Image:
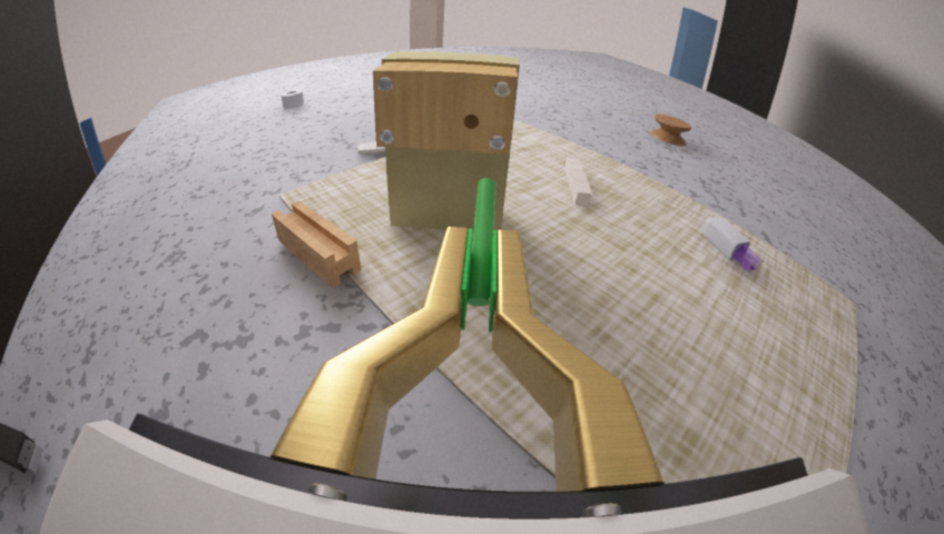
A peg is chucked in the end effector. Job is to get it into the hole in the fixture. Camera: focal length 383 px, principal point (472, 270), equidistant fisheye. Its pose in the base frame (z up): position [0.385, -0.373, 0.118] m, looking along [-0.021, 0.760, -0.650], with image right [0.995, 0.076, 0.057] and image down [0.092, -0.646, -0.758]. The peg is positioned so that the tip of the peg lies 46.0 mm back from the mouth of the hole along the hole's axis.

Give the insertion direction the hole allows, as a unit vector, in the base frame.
[-0.02, 1.00, 0.00]

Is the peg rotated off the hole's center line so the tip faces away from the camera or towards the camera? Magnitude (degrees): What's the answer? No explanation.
towards, 21°

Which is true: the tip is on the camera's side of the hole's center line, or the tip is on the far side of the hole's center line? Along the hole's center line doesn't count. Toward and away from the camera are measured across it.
far side

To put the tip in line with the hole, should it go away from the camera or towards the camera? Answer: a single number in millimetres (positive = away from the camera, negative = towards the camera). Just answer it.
-4

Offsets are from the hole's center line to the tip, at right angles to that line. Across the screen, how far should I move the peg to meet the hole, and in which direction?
8 mm to the left

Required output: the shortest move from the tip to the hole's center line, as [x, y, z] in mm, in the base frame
[-7.9, -0.1, 4.3]

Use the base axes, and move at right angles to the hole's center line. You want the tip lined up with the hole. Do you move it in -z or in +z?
+z

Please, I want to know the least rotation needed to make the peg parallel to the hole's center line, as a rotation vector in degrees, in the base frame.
[-21, 0, 0]

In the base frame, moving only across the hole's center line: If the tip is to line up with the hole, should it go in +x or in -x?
-x

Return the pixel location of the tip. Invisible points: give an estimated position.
(487, 184)

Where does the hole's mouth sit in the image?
(471, 121)

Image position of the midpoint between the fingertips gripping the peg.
(481, 249)

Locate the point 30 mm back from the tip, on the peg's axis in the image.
(480, 271)

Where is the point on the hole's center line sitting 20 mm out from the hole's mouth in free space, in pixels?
(467, 138)

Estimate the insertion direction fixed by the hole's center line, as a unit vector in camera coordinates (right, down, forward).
[0.06, -0.65, 0.76]

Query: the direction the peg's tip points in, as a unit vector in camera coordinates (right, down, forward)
[0.08, -0.88, 0.47]

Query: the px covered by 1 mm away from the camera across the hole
2.3

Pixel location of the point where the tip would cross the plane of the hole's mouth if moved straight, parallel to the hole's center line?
(489, 133)
